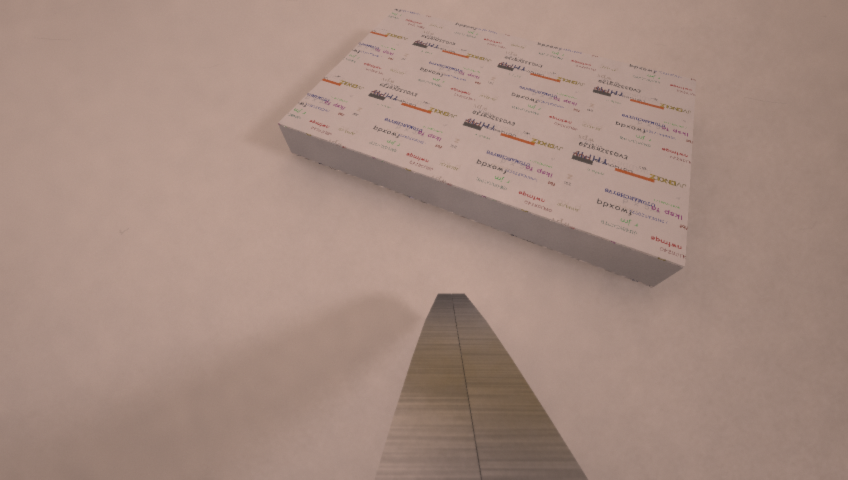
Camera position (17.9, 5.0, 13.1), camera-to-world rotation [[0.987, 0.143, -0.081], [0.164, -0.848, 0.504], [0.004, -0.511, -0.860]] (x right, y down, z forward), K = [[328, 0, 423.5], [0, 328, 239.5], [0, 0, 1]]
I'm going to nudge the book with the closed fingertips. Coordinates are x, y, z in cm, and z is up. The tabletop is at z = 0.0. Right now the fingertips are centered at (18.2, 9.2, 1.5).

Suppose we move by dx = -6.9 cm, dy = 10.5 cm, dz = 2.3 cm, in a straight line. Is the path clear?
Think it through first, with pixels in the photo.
Path of the gripper's tip: (450, 305) to (339, 63)
Height above the table: 1.5 cm to 3.8 cm
Nothing is in the way.
Answer: Yes.

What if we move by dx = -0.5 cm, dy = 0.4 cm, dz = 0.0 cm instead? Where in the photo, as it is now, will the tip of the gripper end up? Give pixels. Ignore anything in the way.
(439, 295)

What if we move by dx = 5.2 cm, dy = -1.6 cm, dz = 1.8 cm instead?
(629, 365)

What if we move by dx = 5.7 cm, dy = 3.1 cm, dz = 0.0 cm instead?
(600, 255)
